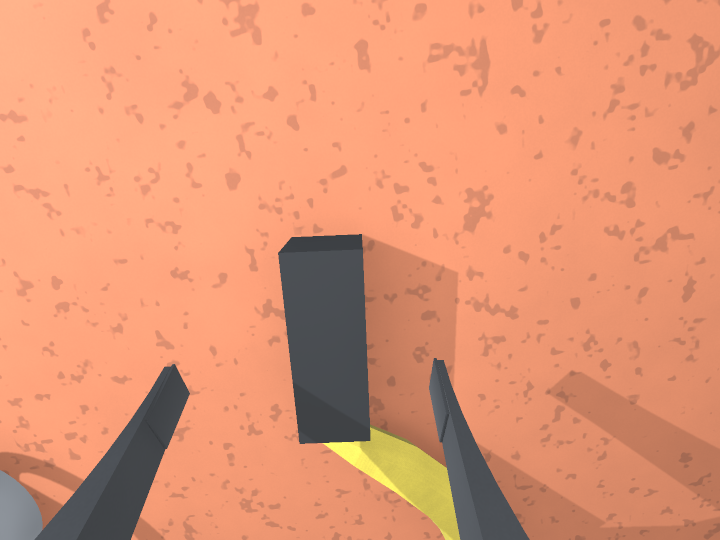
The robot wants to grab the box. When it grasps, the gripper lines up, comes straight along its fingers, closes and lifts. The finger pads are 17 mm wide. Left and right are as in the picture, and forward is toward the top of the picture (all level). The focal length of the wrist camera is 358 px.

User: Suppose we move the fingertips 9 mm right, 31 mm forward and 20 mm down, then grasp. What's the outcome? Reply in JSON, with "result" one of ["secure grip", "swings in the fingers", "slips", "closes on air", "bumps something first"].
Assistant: {"result": "secure grip"}

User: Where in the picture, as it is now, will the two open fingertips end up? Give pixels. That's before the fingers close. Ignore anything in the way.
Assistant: (217, 279) and (447, 274)

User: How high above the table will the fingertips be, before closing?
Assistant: 25 mm
